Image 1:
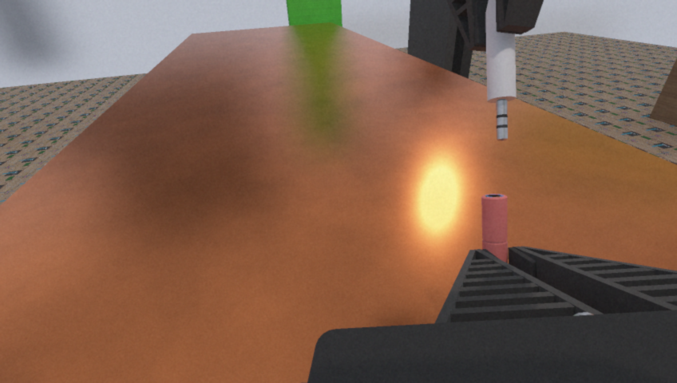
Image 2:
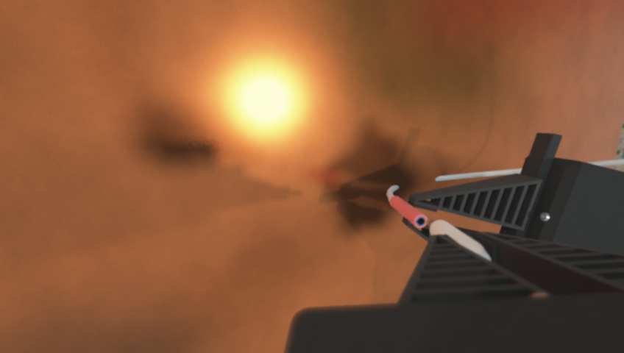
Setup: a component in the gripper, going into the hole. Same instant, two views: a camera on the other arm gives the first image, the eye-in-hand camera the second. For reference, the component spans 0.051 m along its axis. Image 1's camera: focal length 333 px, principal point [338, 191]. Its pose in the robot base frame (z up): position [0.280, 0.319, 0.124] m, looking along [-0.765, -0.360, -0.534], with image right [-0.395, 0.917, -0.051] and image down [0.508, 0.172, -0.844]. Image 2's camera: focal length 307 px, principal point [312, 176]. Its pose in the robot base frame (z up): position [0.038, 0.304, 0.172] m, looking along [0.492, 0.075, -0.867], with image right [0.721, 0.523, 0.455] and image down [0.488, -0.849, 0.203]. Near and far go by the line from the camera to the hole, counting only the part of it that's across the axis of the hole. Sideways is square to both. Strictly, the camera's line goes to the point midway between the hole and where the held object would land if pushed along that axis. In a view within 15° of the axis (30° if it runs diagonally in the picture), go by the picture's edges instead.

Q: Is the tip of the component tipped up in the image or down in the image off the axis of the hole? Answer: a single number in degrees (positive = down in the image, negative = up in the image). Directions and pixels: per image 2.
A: 5
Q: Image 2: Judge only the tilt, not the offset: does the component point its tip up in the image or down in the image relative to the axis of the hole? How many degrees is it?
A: Down, 5 degrees
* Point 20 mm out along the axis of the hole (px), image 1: [493, 136]
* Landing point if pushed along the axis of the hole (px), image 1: [502, 192]
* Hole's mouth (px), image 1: [494, 195]
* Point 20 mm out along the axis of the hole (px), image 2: [438, 234]
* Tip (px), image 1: [502, 140]
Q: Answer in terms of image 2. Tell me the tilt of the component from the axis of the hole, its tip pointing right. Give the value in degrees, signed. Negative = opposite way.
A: 7
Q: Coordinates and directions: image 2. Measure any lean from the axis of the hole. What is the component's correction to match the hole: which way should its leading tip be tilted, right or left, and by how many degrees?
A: Left, 7 degrees
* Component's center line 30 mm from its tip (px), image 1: [500, 52]
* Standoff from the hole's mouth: 18.0 mm
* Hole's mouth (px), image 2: [420, 221]
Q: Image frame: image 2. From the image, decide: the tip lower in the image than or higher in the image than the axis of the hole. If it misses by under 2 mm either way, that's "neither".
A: Higher
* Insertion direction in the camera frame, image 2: [-0.07, -0.18, 0.98]
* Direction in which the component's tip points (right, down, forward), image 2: [0.06, -0.10, 0.99]
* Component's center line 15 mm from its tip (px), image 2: [440, 230]
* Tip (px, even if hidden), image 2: [429, 221]
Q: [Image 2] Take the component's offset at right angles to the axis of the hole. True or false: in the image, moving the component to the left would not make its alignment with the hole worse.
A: False
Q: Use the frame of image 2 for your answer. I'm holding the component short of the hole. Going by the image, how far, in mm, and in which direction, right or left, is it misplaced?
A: 3.8 mm, left
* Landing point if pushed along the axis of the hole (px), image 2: [414, 211]
